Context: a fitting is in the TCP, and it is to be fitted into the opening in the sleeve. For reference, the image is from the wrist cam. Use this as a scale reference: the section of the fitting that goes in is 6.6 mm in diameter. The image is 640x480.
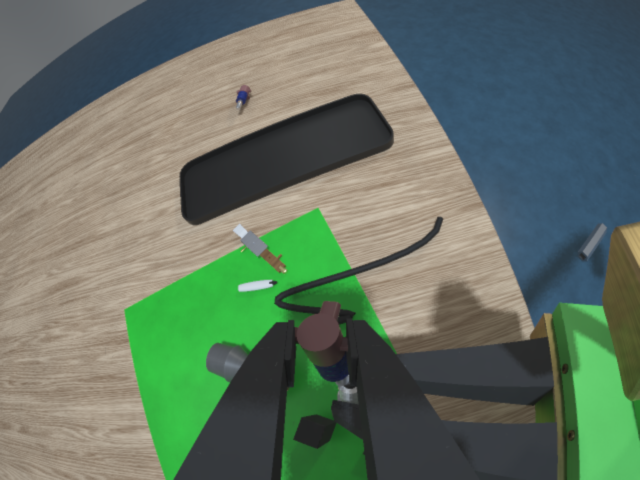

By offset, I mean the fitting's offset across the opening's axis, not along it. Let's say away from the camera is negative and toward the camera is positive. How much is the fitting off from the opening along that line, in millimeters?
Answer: -1.1 mm
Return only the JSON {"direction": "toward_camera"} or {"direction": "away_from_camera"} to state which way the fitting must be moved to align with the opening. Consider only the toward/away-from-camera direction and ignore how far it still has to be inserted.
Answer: {"direction": "toward_camera"}
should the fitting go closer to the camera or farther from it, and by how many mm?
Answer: closer to the camera, 1.1 mm
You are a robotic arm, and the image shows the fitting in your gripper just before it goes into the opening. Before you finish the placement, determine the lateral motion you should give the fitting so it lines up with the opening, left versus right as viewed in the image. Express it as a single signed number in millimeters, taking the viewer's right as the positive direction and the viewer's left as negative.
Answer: +3.4 mm
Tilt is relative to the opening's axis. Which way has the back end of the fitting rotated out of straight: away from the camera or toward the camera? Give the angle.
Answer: Toward the camera, 2°
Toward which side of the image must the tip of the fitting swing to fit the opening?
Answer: Left
